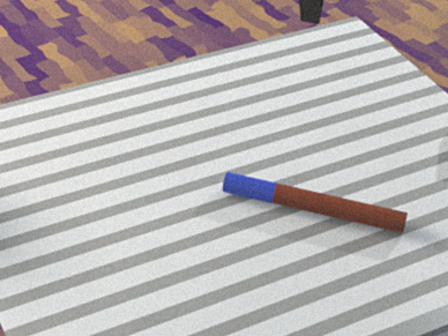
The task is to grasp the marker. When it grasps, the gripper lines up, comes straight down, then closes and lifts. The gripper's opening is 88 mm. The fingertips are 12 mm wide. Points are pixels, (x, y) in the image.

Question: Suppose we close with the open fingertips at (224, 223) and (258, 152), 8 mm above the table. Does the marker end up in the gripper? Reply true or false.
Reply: true
